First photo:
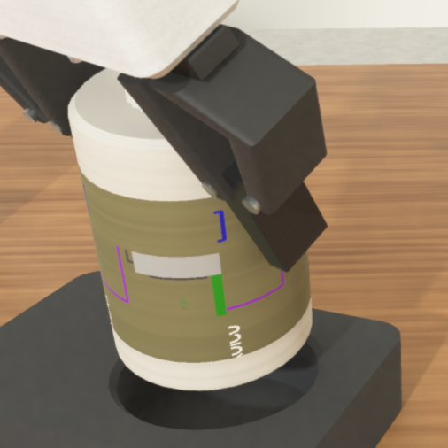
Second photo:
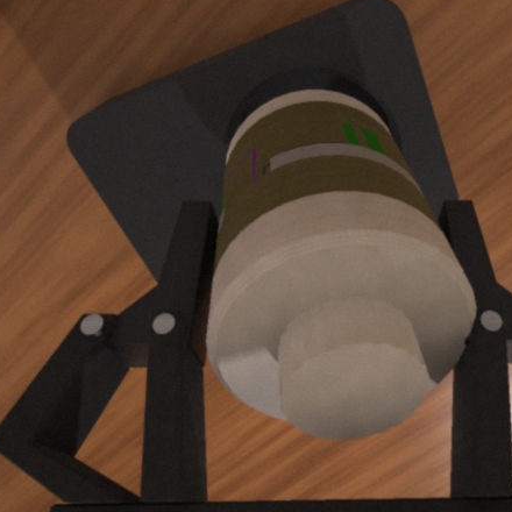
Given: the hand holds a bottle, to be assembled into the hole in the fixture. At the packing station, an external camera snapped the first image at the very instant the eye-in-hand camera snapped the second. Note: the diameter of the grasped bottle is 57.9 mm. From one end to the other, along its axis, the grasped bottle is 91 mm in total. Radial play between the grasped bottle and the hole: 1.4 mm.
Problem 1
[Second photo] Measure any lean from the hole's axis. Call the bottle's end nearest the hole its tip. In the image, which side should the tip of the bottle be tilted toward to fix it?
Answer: Right

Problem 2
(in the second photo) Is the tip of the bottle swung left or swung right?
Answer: It's swung left.

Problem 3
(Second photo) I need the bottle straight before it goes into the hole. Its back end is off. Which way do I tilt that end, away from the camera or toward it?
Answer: Toward the camera.

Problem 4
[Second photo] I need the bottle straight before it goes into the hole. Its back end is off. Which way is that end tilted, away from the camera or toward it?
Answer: Away from the camera.

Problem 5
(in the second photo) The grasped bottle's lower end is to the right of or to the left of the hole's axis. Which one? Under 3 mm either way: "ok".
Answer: ok
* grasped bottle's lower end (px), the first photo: (216, 329)
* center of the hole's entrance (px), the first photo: (218, 366)
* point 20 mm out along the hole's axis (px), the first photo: (212, 309)
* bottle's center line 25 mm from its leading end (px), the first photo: (206, 261)
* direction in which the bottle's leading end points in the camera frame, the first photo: [-0.01, 0.85, 0.53]
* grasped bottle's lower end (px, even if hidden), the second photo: (312, 169)
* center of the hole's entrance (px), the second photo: (313, 157)
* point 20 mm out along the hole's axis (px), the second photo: (312, 179)
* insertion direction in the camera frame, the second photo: [-0.02, -0.46, 0.89]
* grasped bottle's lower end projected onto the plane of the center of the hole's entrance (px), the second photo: (313, 156)
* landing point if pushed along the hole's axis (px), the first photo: (219, 366)

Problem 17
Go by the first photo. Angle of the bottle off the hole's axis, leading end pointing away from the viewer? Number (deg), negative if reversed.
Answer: +9

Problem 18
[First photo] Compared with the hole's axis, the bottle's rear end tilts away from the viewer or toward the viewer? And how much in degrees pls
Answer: 9° toward
